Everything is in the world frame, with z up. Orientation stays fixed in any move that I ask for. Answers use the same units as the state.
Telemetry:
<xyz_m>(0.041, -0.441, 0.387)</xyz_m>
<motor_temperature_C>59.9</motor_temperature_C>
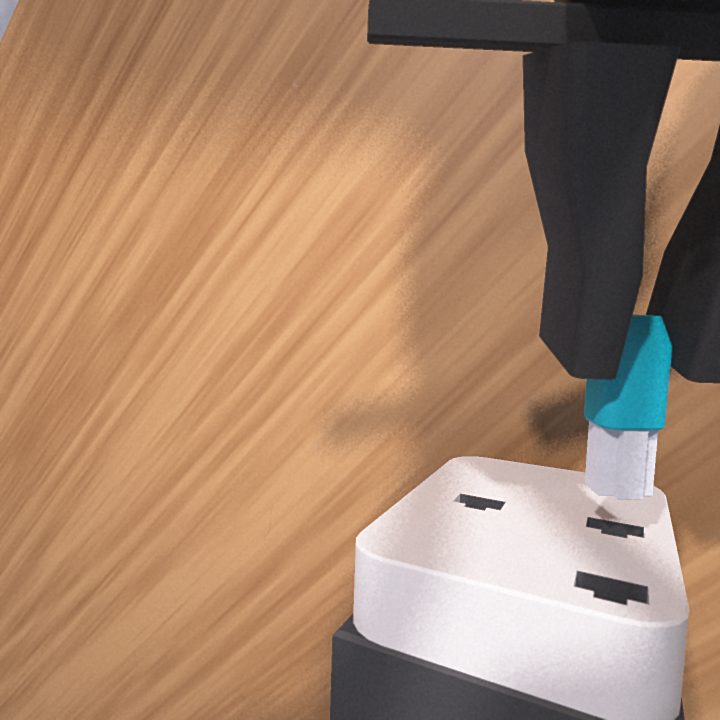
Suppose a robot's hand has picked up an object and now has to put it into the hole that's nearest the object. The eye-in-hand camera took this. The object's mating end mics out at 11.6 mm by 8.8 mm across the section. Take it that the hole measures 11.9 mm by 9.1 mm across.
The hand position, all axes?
(0.041, -0.441, 0.387)
